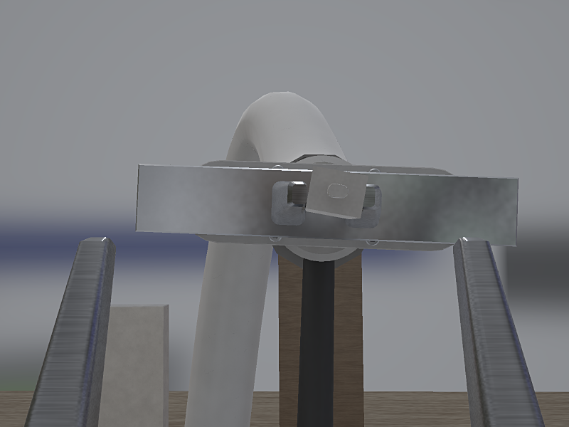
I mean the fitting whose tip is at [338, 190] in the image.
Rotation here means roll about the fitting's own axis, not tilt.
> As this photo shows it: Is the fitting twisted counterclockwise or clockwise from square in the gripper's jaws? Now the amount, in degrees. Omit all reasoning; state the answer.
8 degrees clockwise
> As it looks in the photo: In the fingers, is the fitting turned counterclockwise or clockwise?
Clockwise
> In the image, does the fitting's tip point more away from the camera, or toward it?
Toward
